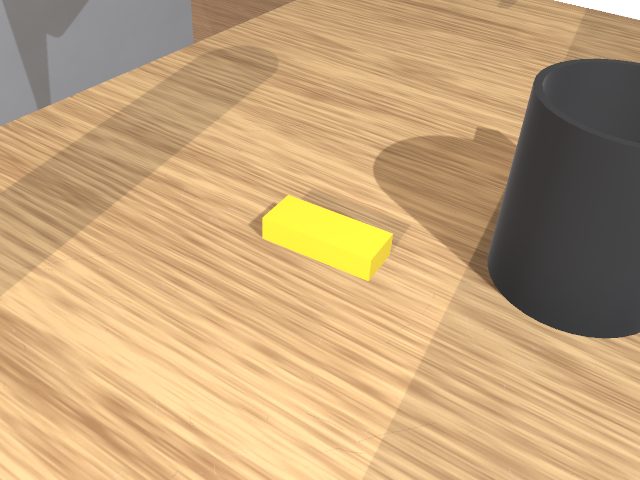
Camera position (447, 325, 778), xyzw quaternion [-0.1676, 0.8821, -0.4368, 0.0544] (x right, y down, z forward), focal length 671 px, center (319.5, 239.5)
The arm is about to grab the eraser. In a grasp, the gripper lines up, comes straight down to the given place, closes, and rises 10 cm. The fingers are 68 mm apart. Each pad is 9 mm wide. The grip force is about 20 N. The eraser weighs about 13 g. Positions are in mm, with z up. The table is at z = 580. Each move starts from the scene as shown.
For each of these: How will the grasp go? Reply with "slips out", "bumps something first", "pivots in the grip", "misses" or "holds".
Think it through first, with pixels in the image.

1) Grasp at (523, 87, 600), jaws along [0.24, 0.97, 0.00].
Open fingertips: (277, 248) and (360, 180)
Their height above the table: 20 mm
Way in: clear.
Between the pads: nothing. They close 8 mm short of it.
Answer: misses

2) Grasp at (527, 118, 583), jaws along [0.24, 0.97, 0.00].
Open fingertips: (239, 324) and (331, 242)
Their height above the table: 3 mm
Way in: a finger hits the eraser at (326, 222).
Answer: bumps something first
